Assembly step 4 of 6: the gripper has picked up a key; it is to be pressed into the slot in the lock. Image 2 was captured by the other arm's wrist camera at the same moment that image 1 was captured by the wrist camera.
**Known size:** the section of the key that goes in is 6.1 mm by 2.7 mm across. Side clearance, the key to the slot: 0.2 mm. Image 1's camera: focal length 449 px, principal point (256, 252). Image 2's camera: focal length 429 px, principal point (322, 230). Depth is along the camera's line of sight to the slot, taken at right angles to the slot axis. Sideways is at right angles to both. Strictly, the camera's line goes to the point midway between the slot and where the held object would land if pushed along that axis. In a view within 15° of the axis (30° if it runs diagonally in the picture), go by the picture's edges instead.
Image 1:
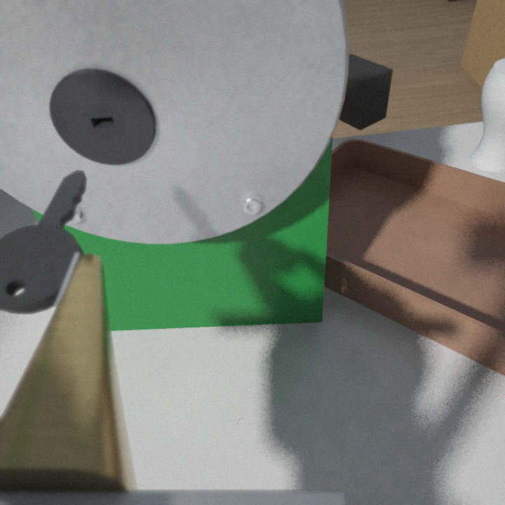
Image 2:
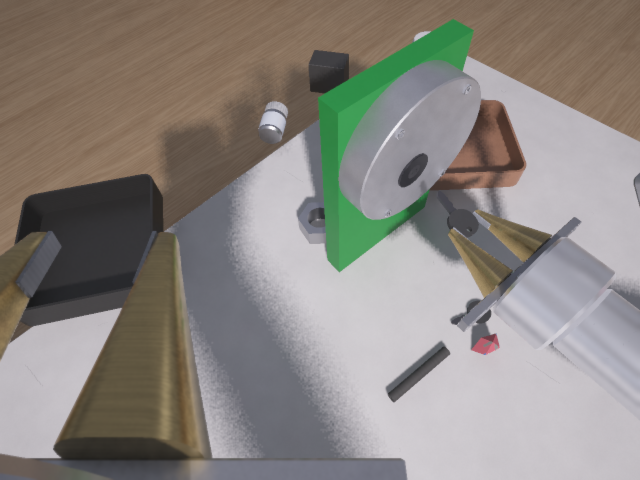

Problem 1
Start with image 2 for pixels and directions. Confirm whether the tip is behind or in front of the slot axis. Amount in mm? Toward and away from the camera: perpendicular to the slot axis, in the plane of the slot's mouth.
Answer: 1 mm behind
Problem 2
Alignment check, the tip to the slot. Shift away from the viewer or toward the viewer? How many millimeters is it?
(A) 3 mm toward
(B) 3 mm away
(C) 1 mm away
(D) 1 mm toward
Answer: D
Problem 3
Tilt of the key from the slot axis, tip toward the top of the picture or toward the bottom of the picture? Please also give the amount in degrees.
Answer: 13° up
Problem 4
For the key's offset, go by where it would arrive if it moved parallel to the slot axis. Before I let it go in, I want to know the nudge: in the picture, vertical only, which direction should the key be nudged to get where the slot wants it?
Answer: Up
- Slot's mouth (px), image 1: (102, 122)
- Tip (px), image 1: (81, 174)
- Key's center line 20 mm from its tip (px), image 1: (49, 236)
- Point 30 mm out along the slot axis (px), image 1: (72, 184)
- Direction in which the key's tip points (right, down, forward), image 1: [0.15, -0.80, 0.58]
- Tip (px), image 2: (438, 191)
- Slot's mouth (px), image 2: (414, 171)
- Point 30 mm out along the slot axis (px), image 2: (444, 196)
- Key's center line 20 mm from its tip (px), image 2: (455, 213)
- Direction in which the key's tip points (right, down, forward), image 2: [-0.50, -0.79, 0.35]
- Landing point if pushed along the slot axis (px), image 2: (413, 172)
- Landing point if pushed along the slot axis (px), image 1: (104, 126)
